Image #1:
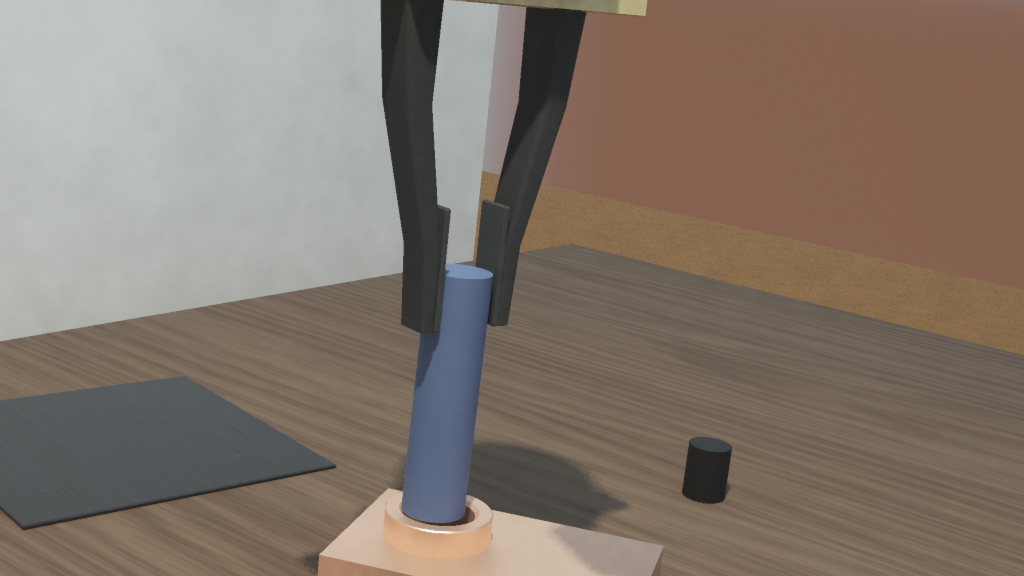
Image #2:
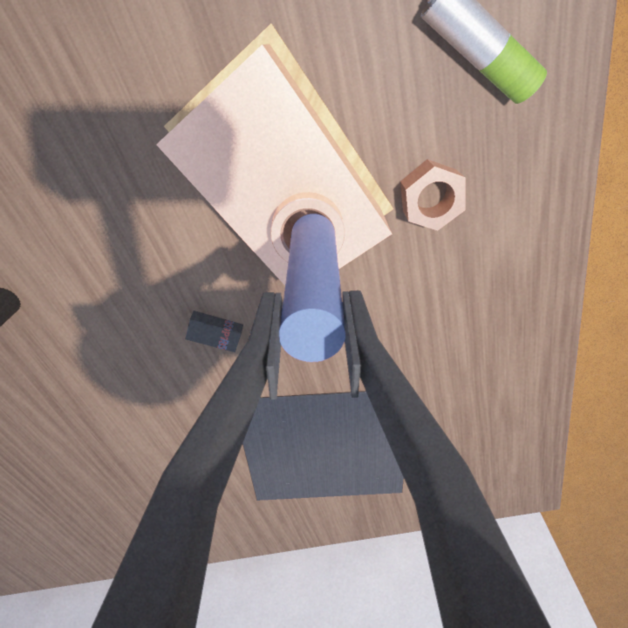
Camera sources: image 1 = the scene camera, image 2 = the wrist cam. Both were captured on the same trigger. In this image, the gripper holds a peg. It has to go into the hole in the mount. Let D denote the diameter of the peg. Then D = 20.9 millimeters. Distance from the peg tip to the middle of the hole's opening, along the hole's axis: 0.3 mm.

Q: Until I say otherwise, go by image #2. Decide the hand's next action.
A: Move the peg 0.27 cm left. Then push it straight in.
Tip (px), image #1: (432,510)
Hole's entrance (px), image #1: (439,509)
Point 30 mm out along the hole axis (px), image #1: (448,423)
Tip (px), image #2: (313,235)
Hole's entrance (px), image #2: (307,235)
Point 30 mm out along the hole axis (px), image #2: (307,263)
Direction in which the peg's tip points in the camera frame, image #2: [0.00, -0.56, 0.83]
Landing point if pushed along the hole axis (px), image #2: (313,234)
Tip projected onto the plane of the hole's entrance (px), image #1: (432,511)
